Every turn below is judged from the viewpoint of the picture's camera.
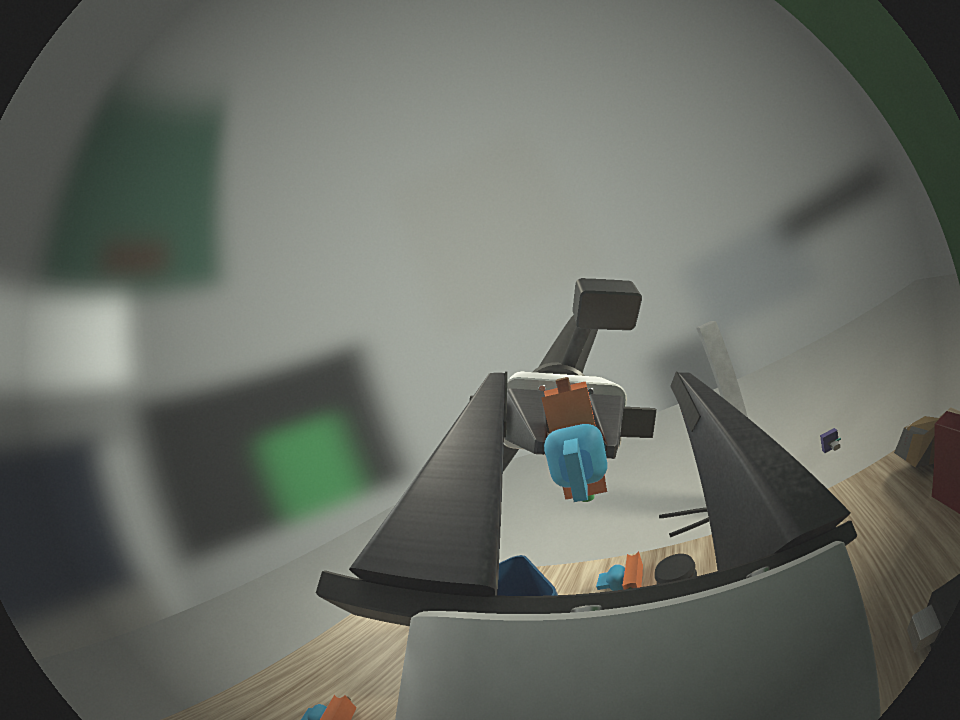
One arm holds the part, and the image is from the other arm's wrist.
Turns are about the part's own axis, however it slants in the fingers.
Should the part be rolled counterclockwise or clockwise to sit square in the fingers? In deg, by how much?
19 deg clockwise
